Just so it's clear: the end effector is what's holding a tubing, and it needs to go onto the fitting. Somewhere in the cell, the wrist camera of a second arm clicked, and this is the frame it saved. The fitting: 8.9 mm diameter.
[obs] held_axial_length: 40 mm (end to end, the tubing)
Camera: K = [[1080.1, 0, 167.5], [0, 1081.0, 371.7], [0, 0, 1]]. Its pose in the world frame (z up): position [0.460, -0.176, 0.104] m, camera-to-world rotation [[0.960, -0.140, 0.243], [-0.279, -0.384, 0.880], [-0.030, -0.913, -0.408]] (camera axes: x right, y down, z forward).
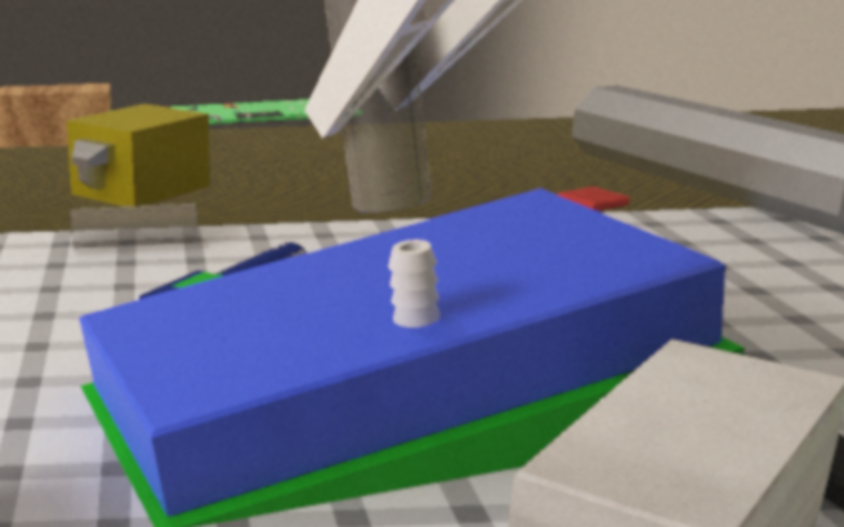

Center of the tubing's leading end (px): (392, 201)
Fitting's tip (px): (411, 247)
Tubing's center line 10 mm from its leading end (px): (384, 140)
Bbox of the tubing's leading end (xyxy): [353, 190, 431, 213]
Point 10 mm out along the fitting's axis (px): (407, 196)
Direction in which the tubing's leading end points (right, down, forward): [0.20, 0.91, 0.37]
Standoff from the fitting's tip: 0.0182 m
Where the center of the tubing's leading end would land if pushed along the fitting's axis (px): (400, 305)
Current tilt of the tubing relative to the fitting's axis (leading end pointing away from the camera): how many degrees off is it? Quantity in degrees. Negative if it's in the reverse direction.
-4
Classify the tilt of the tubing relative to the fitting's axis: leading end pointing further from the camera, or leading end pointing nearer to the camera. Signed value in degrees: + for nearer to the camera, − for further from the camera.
4
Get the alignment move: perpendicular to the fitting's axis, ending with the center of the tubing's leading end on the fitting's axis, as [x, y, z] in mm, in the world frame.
[13.6, 22.3, 2.0]
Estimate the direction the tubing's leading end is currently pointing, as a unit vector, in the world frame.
[0.15, -0.08, -0.99]
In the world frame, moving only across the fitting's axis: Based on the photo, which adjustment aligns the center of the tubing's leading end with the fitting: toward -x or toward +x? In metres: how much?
0.0136 m +x
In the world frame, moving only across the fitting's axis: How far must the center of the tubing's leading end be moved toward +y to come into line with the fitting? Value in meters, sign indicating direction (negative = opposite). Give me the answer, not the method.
0.0223
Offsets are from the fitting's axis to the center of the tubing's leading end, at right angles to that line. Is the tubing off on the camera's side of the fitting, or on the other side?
the camera's side
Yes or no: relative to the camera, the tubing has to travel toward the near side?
No
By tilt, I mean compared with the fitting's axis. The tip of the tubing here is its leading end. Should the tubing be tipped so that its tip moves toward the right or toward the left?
Its tip should move toward the left.
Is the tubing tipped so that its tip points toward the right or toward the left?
Its tip points toward the right.
